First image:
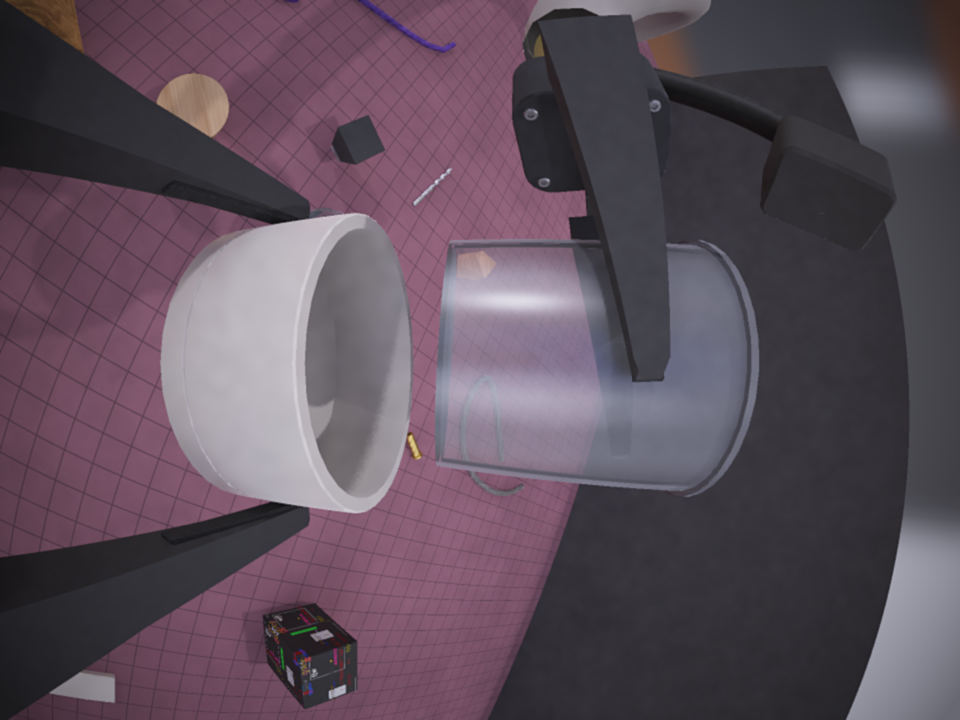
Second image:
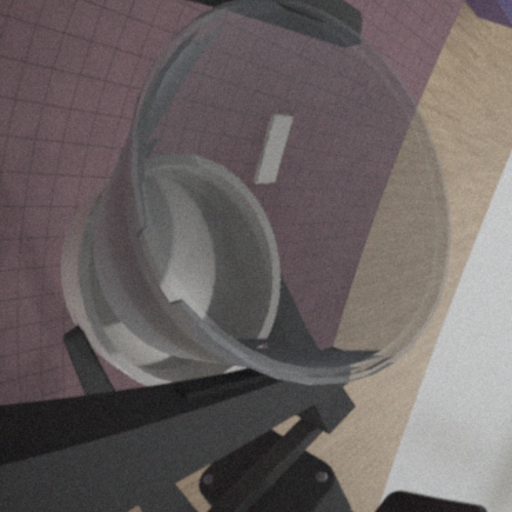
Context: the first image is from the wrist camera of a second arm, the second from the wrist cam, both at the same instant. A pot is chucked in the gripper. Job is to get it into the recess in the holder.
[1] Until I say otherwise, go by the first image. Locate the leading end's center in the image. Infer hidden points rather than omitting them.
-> (444, 353)
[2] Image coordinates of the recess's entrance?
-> (372, 363)
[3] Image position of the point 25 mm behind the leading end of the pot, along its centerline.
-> (547, 359)
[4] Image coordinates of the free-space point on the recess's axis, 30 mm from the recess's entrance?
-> (503, 363)
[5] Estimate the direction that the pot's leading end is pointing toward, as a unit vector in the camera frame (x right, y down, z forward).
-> [-1.00, -0.06, -0.04]
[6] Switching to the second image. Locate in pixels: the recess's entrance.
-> (187, 273)
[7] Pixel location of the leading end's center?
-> (189, 250)
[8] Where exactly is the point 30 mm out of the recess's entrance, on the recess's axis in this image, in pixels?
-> (233, 274)
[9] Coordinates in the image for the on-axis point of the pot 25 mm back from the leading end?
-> (228, 227)
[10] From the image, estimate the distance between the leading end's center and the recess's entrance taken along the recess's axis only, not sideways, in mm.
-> 15
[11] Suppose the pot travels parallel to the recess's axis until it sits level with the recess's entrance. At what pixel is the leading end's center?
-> (169, 251)
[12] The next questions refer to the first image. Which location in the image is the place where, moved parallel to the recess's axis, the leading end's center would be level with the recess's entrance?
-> (384, 353)
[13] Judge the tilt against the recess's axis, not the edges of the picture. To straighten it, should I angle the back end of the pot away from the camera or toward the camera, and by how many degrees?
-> Toward the camera, 9.4 degrees
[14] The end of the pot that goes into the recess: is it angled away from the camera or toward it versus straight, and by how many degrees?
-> Toward the camera, 9.4°
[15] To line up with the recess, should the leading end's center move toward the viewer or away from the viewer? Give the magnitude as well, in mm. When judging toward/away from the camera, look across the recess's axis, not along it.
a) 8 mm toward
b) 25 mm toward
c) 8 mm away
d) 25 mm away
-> a
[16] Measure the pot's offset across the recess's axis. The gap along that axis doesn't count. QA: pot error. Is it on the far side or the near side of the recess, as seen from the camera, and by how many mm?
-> Far side, 8 mm
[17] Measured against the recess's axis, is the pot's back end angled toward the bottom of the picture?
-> Yes
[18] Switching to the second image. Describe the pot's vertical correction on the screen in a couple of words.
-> Move it down
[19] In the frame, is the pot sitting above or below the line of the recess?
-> Above
